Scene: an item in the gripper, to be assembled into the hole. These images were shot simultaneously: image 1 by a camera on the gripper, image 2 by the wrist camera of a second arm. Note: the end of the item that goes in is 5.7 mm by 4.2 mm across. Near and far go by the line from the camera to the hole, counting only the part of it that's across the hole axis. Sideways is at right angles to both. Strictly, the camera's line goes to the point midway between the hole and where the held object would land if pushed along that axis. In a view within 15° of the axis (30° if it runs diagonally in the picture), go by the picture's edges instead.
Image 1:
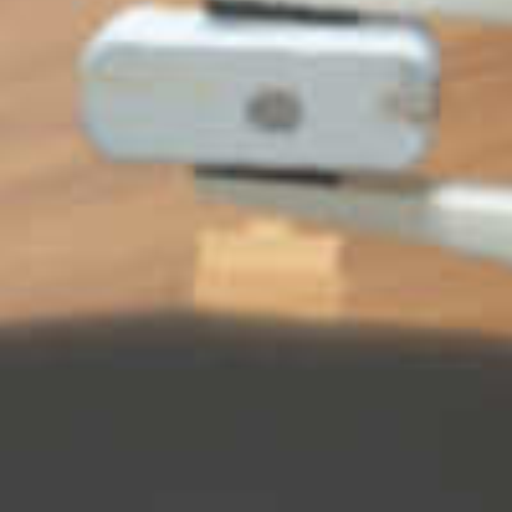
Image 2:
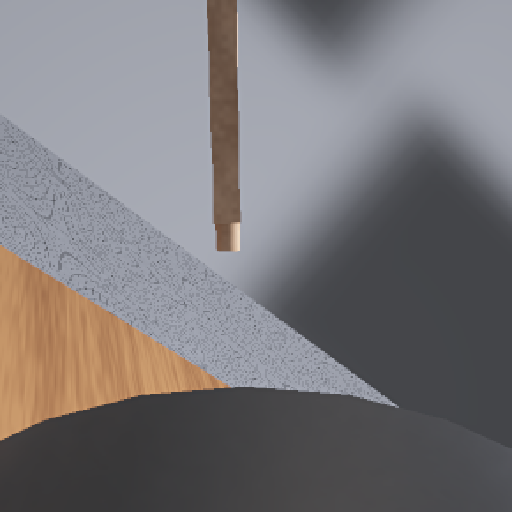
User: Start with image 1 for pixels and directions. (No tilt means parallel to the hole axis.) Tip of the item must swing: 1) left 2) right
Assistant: 2

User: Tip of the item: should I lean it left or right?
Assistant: Right.

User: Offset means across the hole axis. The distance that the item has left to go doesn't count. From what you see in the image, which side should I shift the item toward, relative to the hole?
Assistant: The left

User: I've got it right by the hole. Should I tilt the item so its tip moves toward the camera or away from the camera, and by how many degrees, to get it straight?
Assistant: Tip toward the camera, 3°

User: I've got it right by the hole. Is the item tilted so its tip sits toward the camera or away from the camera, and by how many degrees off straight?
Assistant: Tip away from the camera, 3°

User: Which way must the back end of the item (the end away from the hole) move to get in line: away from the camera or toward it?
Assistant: Away from the camera

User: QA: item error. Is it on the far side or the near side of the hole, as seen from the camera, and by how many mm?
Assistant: Far side, 4 mm

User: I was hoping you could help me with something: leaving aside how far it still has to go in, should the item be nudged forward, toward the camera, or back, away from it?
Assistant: forward
